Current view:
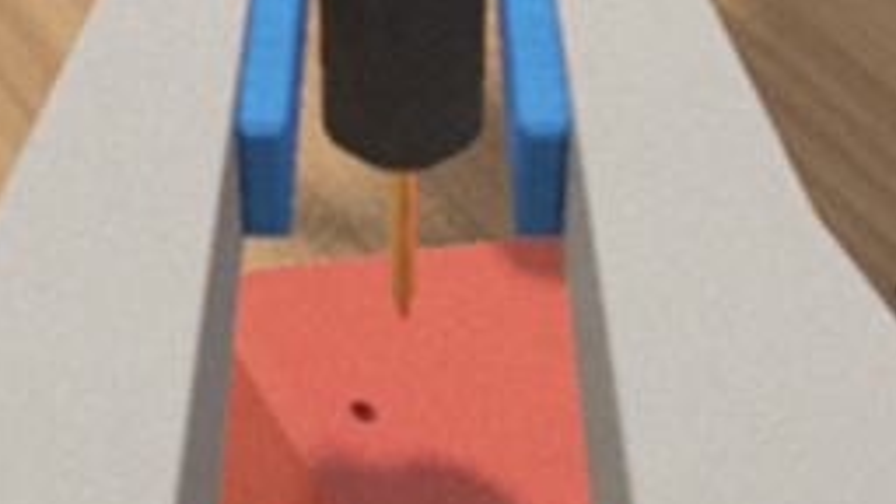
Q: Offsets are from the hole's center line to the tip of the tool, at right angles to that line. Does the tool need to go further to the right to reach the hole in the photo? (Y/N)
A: Y

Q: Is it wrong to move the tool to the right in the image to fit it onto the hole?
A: No

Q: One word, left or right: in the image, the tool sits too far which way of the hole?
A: left

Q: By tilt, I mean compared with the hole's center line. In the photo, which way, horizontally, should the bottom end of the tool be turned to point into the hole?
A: Left

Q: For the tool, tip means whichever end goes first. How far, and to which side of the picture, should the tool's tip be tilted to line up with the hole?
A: 21° to the left

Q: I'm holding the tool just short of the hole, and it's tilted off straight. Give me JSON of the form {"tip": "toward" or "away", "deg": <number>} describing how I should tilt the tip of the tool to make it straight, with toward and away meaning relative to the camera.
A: {"tip": "toward", "deg": 8}

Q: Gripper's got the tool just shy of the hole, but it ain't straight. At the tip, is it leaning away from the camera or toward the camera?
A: Away

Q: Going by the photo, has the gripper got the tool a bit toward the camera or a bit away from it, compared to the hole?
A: A bit toward the camera, 3 mm.

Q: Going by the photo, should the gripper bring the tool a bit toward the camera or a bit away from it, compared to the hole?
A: A bit away from the camera, 3 mm.

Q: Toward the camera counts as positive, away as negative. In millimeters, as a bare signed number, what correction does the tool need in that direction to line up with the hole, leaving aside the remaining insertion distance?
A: -3
